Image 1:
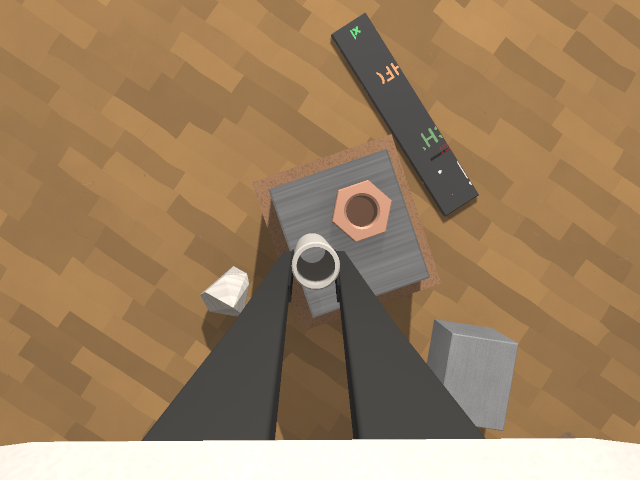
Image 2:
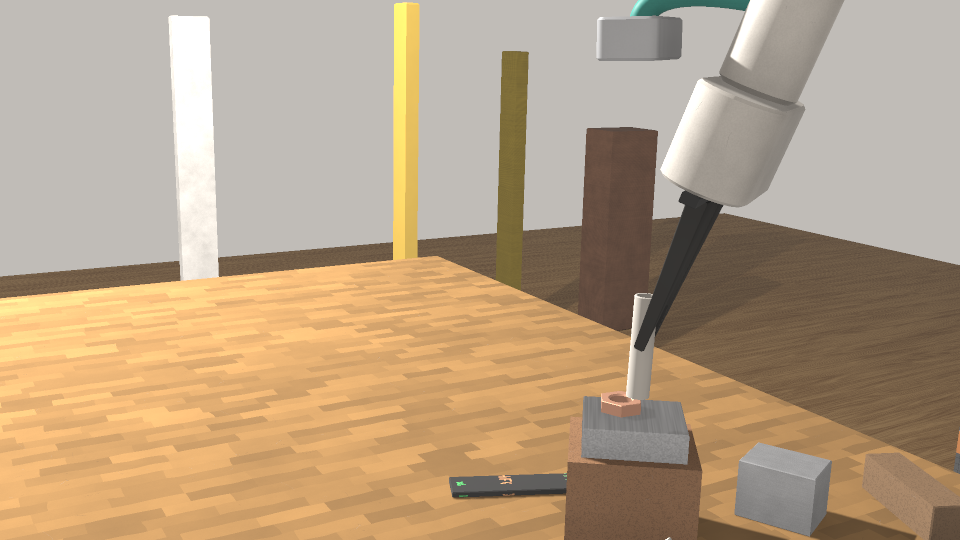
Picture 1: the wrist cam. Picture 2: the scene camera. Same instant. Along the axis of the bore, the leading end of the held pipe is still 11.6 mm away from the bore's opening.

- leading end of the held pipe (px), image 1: (312, 249)
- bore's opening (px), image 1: (362, 211)
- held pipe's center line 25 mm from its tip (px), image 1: (313, 254)
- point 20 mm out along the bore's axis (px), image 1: (367, 209)
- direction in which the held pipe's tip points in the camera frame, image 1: [-0.03, -0.05, 1.00]
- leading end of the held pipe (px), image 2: (637, 395)
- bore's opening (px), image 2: (621, 398)
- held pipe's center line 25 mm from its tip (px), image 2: (641, 355)
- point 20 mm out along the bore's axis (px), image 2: (622, 367)
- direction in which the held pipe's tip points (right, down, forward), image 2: [-0.05, 0.98, 0.21]
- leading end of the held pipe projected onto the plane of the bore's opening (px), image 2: (636, 414)
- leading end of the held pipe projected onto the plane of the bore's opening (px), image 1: (312, 248)

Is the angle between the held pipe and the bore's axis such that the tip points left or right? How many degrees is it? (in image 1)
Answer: 1.2° left

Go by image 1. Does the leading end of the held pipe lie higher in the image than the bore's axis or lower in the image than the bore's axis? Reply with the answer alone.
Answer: lower

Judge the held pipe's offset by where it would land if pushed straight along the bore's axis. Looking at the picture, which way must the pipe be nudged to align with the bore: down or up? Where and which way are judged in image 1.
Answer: Up

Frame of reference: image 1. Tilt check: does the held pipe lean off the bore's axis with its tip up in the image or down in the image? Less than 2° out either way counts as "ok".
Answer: ok

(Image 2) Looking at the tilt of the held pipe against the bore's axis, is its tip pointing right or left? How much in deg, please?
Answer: 1.5° left
